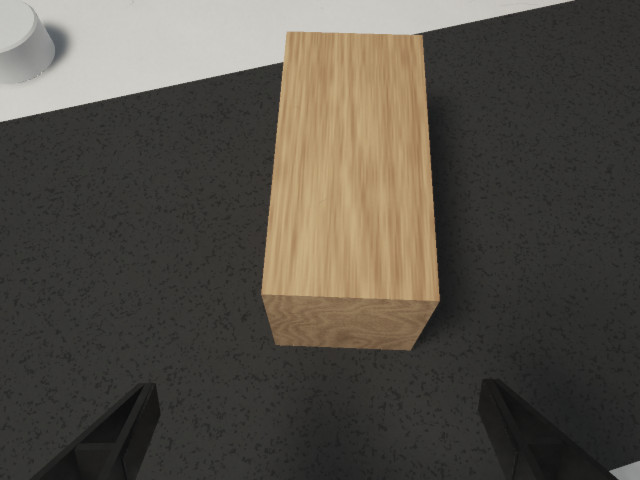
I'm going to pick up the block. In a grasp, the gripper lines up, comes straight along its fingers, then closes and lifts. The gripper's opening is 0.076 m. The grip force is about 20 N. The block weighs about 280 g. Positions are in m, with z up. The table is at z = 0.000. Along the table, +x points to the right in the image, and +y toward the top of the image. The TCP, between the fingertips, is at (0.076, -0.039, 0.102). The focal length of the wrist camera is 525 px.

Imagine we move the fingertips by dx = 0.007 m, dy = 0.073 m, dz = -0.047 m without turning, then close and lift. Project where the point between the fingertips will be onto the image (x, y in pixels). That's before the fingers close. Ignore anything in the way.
(337, 219)

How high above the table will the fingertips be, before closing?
0.055 m

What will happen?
It's held firmly, and lifts cleanly.

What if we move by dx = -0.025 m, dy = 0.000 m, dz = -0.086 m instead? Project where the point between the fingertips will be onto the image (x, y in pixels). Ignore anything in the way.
(253, 437)

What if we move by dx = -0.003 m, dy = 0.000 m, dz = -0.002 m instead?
(307, 398)

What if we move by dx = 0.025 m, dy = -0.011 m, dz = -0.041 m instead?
(403, 458)
